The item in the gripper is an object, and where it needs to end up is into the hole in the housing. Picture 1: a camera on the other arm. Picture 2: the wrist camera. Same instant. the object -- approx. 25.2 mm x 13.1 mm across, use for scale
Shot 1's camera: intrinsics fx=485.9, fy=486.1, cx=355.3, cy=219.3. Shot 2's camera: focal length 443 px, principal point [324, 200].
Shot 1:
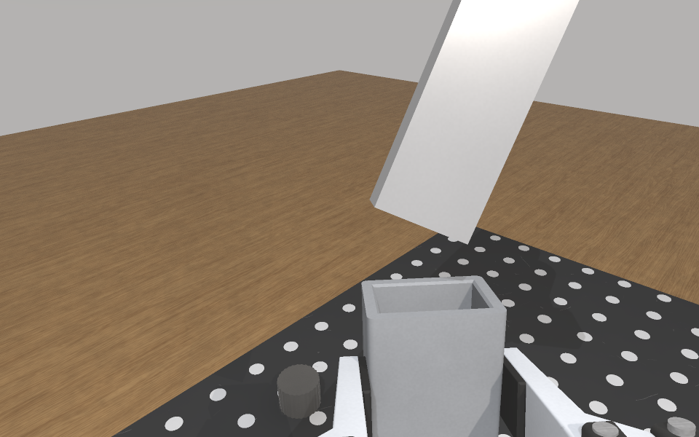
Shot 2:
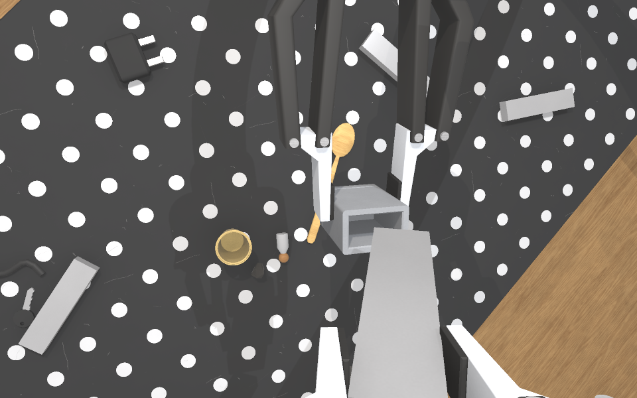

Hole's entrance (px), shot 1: [429, 295]
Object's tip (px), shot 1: [416, 221]
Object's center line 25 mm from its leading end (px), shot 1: [456, 129]
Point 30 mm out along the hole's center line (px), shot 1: [431, 188]
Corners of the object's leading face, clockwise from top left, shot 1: [369, 199], [453, 233], [467, 244], [374, 207]
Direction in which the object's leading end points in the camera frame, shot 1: [-0.38, 0.91, 0.15]
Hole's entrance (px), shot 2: [376, 230]
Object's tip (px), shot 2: [400, 242]
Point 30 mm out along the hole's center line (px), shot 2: [400, 251]
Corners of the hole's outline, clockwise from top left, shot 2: [349, 216], [402, 212], [401, 242], [349, 248]
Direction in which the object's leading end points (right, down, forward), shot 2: [0.17, -0.36, 0.92]
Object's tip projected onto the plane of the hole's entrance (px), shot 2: [383, 227]
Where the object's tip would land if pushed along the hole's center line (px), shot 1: [415, 297]
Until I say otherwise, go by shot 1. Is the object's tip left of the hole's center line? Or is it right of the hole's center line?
Left
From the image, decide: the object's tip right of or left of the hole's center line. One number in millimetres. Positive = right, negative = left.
-3.5
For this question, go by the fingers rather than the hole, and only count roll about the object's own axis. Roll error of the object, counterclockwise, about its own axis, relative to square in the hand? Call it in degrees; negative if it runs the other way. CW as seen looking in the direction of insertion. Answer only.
+0.1
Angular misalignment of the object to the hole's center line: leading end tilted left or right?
Left
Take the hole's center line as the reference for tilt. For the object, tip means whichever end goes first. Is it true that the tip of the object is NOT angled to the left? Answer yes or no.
no
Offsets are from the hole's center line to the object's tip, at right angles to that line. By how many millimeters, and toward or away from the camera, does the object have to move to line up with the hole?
1.9 mm away from the camera.
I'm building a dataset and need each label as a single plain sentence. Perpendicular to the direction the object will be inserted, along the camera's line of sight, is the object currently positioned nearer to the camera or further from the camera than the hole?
It is positioned nearer to the camera.
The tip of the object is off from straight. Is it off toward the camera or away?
toward
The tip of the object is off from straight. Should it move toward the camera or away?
away
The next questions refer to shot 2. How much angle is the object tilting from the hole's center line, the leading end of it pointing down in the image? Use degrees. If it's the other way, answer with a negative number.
-5.8
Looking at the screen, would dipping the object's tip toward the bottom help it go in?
Yes
